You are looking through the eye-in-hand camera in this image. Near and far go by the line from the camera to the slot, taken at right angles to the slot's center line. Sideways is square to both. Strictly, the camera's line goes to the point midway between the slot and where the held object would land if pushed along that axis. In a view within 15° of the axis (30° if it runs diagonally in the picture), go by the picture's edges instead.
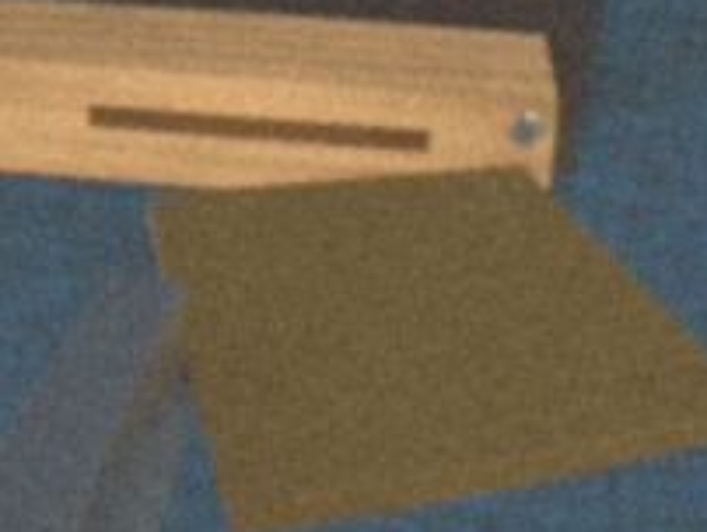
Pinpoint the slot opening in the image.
[254, 128]
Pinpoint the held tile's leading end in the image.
[342, 189]
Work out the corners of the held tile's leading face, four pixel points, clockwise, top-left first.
[146, 193], [522, 163], [519, 185], [147, 217]
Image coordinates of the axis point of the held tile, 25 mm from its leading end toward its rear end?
[386, 261]
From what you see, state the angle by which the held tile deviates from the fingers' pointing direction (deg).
21
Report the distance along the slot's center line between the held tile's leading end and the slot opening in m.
0.0213 m
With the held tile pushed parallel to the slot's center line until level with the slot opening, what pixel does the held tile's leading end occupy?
[354, 142]
